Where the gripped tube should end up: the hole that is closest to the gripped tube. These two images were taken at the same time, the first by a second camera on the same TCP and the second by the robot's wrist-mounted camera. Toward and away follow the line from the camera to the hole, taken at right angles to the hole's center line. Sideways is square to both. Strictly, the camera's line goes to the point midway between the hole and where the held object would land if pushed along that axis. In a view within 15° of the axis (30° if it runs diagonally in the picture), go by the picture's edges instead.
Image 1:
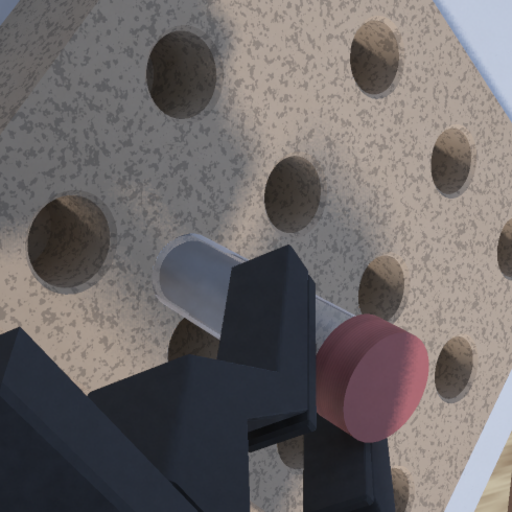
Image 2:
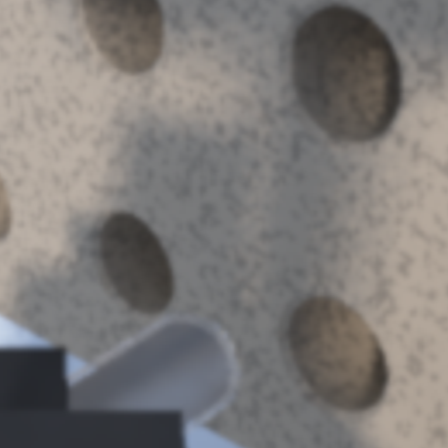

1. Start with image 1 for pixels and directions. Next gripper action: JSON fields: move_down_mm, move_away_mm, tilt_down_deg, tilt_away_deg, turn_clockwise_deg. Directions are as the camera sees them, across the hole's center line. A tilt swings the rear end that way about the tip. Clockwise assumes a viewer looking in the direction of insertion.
{"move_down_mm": 0.0, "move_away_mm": -8.4, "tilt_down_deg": -10, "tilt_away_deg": 0, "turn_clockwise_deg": 0}
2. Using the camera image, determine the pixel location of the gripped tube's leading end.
(182, 269)
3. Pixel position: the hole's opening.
(73, 242)
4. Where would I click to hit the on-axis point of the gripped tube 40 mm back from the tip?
(345, 363)
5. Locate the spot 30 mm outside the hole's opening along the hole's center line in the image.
(179, 268)
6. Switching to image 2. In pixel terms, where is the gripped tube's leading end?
(199, 358)
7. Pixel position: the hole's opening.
(331, 357)
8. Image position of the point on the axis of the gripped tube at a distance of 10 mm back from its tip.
(149, 392)
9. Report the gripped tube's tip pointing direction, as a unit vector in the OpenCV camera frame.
[0.67, -0.37, 0.65]
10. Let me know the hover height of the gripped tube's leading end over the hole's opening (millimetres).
20 mm
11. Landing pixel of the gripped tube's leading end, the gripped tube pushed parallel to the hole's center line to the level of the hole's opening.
(313, 296)
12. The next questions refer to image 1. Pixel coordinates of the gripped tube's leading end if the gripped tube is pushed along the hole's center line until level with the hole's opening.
(112, 252)
